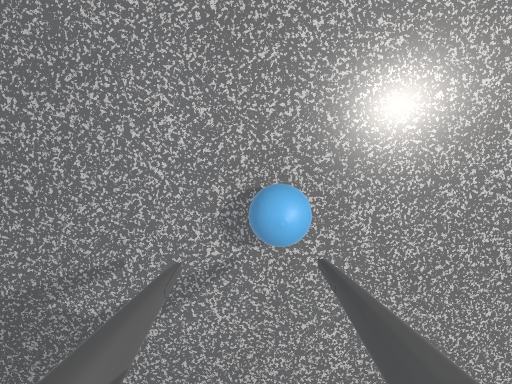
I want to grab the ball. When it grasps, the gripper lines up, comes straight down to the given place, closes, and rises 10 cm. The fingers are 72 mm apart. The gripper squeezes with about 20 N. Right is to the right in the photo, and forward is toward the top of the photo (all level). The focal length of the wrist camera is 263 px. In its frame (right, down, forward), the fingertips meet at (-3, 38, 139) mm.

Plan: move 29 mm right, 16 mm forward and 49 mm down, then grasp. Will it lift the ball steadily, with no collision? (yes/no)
yes
